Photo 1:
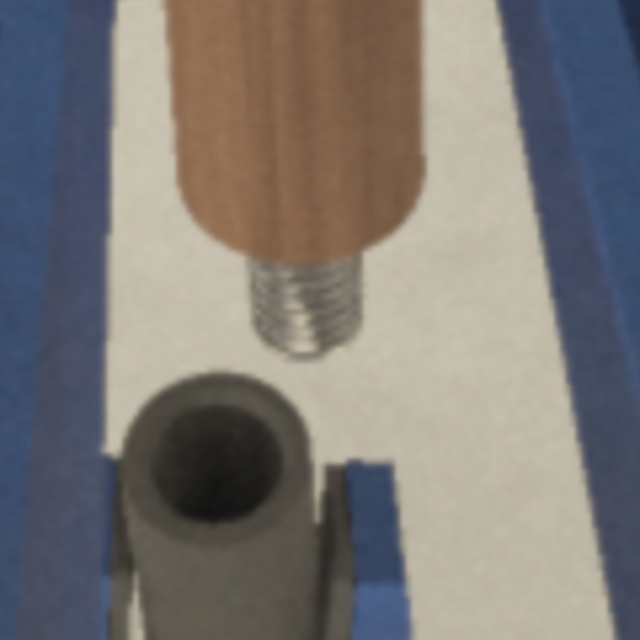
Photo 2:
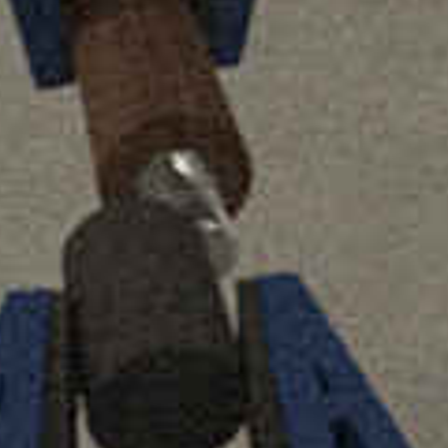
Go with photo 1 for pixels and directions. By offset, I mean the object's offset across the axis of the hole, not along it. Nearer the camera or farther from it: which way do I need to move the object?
Nearer the camera.

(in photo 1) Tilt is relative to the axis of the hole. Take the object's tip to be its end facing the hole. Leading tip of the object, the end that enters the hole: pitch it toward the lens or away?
Away

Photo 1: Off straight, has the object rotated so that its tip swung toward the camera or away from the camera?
Toward the camera

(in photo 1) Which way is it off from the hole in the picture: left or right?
Right
